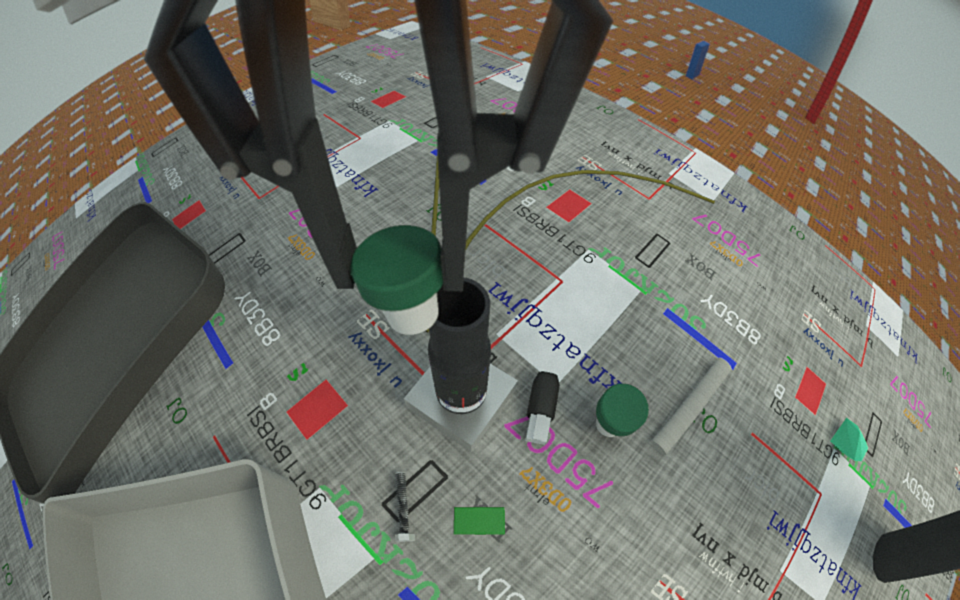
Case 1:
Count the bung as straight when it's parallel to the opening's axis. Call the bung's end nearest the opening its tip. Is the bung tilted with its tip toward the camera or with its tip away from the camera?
It's tilted 7° with its tip toward the camera.
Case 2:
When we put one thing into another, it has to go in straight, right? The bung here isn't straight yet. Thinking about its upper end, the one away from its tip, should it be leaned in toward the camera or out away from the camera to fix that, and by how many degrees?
In toward the camera, 7 degrees.
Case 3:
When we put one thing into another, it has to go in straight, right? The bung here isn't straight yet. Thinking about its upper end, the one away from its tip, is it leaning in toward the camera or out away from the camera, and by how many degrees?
Out away from the camera, 7 degrees.
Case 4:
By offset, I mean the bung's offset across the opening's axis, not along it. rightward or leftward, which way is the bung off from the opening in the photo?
leftward
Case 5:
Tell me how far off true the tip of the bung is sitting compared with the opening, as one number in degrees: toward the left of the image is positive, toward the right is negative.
-5°
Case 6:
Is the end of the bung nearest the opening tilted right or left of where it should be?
right
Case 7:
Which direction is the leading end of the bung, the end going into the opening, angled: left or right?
right
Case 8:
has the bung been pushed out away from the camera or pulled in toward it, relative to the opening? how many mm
pulled in toward the camera, 8.0 mm
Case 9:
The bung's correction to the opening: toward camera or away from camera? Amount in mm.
Away from camera, 8.0 mm.
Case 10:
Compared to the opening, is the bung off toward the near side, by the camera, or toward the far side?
Toward the near side, 8.0 mm.
